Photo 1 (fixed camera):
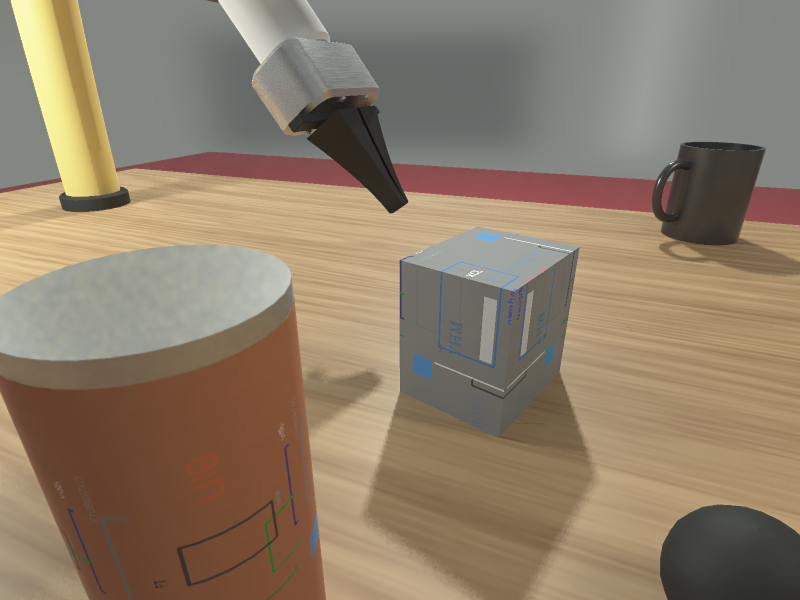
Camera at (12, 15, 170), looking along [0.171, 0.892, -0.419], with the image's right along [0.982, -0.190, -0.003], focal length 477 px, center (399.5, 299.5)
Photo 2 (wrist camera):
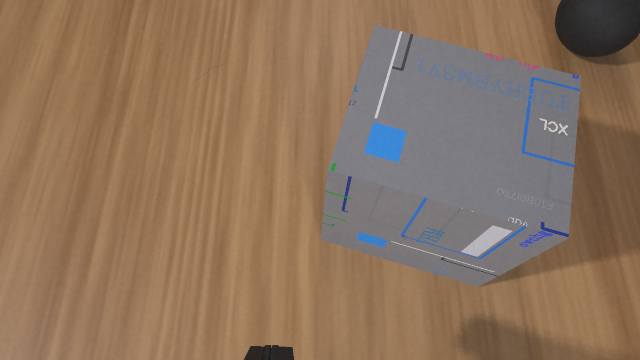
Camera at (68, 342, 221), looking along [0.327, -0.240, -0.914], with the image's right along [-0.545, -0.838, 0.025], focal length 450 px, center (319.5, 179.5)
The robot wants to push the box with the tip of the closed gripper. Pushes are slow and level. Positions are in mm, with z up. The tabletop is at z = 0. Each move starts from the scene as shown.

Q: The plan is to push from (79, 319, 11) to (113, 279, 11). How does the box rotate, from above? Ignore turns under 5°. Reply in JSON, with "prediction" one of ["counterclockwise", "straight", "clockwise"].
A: {"prediction": "clockwise"}

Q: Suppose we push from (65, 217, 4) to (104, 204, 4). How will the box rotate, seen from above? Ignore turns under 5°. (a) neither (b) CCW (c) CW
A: b

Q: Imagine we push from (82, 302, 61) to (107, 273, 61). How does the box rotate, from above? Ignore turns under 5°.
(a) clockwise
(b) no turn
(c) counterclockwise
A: a

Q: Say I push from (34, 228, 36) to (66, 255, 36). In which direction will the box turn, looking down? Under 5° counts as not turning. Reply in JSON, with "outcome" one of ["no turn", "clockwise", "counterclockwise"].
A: {"outcome": "clockwise"}

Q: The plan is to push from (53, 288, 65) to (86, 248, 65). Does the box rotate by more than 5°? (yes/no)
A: yes

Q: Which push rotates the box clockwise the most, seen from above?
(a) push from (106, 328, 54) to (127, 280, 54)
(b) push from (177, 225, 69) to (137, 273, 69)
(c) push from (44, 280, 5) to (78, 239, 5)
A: (a)
